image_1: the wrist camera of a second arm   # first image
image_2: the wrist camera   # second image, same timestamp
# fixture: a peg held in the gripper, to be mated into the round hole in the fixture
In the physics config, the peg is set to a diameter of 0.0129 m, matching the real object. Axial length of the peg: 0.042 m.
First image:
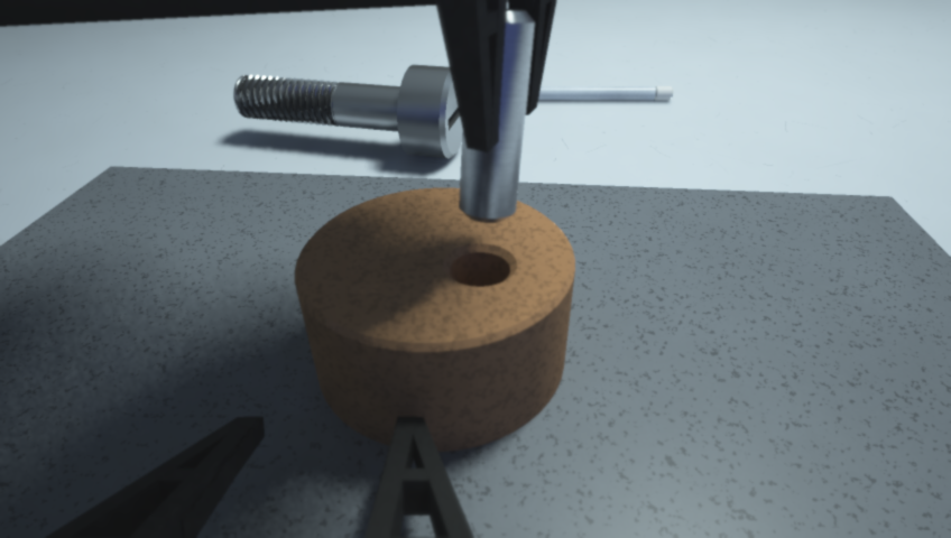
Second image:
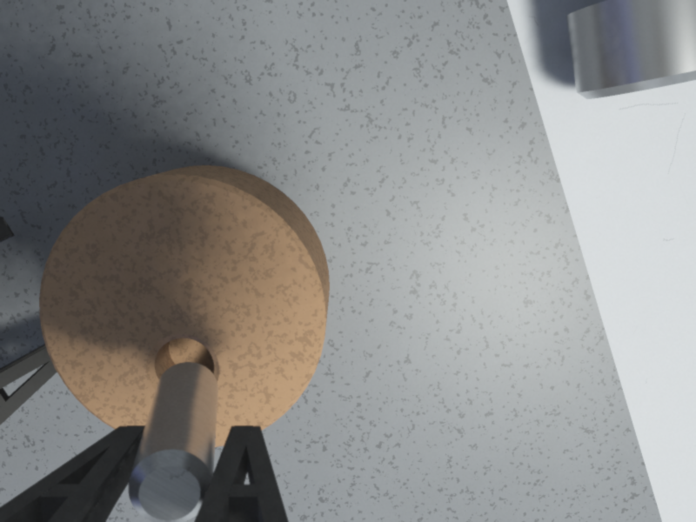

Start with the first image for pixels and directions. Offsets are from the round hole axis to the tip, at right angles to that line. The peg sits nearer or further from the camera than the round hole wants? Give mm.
Further, 3.6 mm.
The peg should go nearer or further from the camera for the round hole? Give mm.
Nearer, 3.6 mm.
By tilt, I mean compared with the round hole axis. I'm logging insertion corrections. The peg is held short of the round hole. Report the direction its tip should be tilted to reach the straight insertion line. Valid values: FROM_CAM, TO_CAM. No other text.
FROM_CAM
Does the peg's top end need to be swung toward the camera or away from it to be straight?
The top end needs to be swung toward the camera.
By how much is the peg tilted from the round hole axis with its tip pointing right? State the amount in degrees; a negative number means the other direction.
-4
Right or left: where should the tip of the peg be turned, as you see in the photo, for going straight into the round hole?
right
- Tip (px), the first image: (486, 215)
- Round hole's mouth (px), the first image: (480, 264)
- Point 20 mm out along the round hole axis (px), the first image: (479, 187)
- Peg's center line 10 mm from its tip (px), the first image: (489, 172)
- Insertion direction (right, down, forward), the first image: [0.01, 0.81, 0.59]
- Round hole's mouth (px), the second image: (182, 369)
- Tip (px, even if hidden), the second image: (188, 387)
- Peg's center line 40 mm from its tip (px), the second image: (171, 485)
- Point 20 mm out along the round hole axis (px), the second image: (158, 405)
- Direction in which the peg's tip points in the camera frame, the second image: [-0.17, -0.20, 0.96]
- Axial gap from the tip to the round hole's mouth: 11.0 mm
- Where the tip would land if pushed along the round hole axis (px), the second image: (199, 368)
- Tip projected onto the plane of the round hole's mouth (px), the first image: (486, 255)
